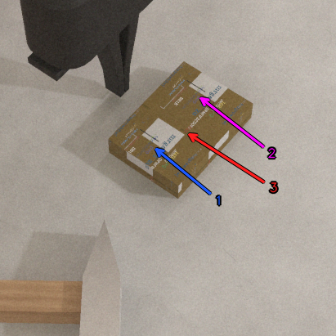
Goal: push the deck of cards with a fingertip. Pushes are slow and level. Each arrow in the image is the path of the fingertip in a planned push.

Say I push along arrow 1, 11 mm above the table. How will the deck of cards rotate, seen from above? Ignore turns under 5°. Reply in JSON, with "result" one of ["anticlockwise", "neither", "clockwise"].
{"result": "clockwise"}
